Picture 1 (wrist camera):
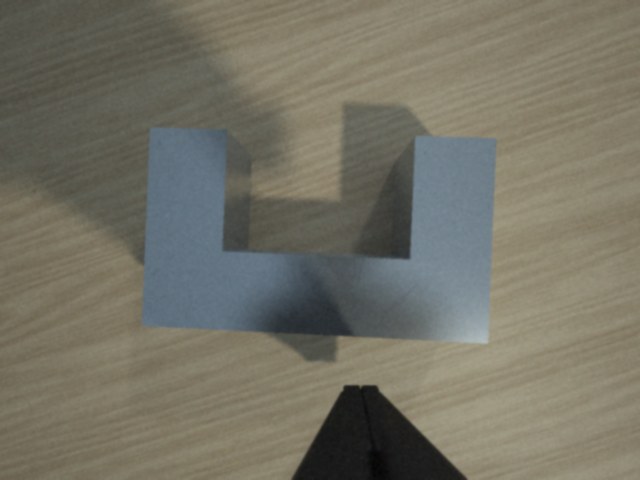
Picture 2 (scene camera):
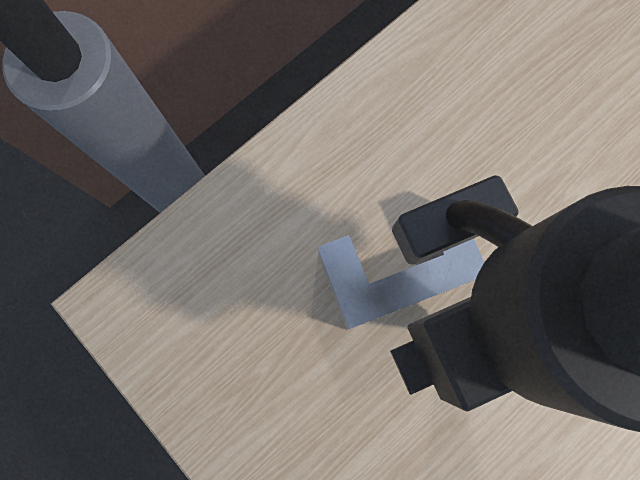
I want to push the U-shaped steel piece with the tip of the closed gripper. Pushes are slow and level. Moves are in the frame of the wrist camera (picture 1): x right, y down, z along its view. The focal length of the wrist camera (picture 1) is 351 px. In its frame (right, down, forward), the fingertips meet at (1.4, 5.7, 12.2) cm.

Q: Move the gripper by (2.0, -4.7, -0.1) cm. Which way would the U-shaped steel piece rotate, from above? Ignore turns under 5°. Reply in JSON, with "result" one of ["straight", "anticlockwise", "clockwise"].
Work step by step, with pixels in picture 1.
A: The push goes from (360, 404) to (419, 269).
In picture 1, it goes mostly up.
The center of mass is at (317, 251).
The push's line passes right of the center of mass.
Pushing up, right of the center of mass, turns it counterclockwise.
Answer: {"result": "anticlockwise"}

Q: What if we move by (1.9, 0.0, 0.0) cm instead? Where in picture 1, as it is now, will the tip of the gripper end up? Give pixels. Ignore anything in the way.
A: (415, 404)
